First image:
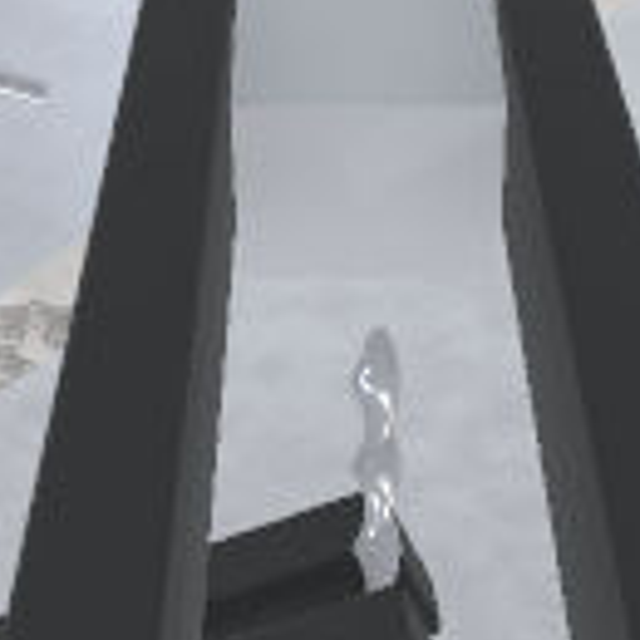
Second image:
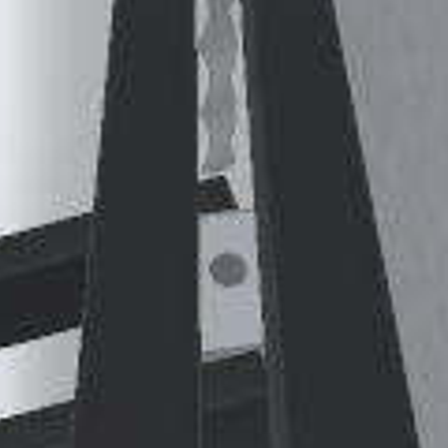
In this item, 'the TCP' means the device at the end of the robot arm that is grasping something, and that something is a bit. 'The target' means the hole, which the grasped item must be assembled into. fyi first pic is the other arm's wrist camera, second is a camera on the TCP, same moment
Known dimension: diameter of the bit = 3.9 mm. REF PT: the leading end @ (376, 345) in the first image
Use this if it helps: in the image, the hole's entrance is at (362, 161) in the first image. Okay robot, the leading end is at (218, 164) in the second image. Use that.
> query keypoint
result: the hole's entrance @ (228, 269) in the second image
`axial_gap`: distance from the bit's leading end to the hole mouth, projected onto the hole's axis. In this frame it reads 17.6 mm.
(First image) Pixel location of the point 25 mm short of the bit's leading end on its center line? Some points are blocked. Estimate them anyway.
(376, 558)
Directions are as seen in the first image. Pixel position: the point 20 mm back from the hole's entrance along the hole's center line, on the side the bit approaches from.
(363, 358)
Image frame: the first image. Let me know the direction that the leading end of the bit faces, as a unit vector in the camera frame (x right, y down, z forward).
[-0.03, -0.84, -0.55]
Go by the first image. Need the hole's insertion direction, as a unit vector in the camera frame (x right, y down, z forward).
[-0.03, -0.84, -0.55]
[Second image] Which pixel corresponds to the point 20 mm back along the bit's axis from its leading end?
(217, 33)
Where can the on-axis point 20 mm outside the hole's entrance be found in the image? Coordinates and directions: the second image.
(228, 156)
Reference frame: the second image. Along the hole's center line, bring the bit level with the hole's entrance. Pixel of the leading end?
(219, 263)
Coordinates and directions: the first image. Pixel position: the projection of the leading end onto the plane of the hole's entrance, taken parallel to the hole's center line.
(375, 170)
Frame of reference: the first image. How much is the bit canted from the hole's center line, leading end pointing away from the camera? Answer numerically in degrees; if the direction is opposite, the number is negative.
0.0
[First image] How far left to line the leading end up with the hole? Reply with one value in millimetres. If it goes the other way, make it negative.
0.9
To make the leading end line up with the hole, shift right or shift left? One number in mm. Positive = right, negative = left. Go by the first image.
-0.9
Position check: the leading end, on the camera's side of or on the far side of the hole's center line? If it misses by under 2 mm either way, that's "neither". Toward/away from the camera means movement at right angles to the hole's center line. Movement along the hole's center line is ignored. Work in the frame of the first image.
neither
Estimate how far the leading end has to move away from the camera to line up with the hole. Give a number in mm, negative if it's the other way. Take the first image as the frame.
0.9
